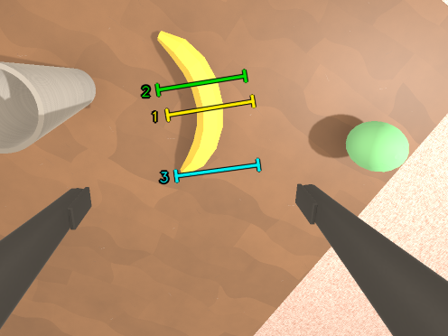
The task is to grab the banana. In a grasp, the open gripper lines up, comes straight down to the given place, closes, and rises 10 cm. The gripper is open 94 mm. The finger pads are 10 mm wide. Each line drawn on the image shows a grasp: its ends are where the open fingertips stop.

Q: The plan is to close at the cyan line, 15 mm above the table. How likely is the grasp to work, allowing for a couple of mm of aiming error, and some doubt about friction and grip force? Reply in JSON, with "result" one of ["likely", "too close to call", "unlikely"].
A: {"result": "unlikely"}
